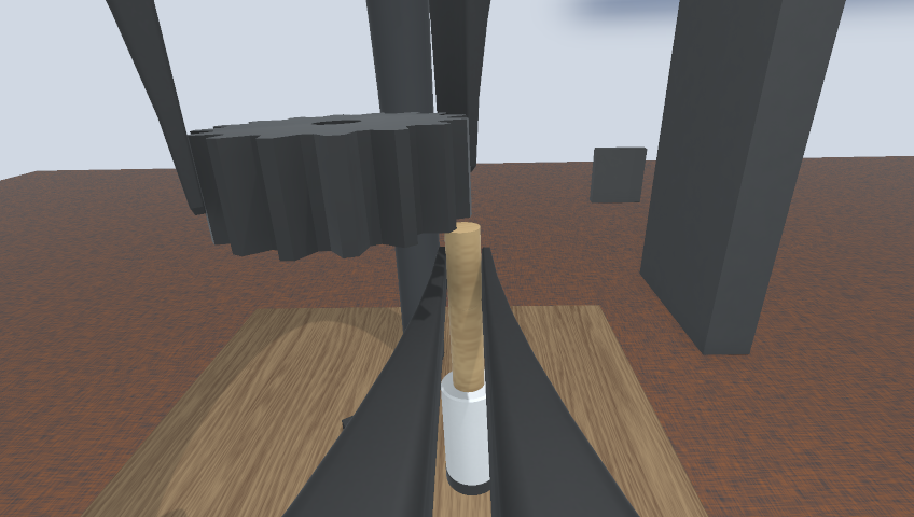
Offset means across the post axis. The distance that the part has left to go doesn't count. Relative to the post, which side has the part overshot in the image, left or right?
Left
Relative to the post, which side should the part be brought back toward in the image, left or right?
Right
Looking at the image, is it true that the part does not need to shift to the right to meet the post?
No
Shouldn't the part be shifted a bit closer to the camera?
No
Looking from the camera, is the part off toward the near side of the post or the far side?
Near side
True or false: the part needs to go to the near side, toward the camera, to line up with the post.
False
